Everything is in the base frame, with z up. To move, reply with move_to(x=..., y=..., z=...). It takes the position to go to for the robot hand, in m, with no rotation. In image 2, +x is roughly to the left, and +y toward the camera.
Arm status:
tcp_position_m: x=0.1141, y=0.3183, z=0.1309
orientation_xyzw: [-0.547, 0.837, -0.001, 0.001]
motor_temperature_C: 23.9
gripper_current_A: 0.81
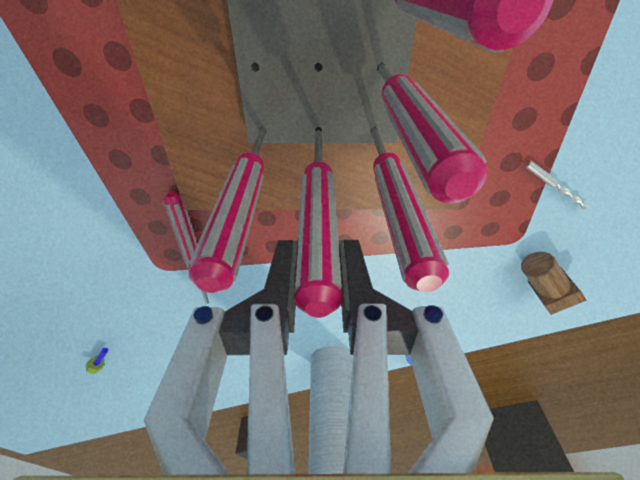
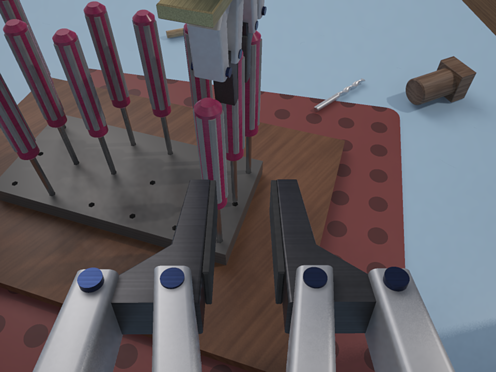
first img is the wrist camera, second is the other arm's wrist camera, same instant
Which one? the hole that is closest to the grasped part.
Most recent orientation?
[-0.547, 0.837, -0.001, 0.001]

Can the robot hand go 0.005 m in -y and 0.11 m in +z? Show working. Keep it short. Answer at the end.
Now at x=0.1141, y=0.3183, z=0.1309
Move by x=0.0000, y=-0.0050, z=0.1100
x: 0.1141 + 0.0000 = 0.1141
y: 0.3183 - 0.0050 = 0.3133
z: 0.1309 + 0.1100 = 0.2409
=> move_to(x=0.1141, y=0.3133, z=0.2409)

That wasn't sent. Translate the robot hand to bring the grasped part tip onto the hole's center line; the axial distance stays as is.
move_to(x=0.1141, y=0.3183, z=0.1309)
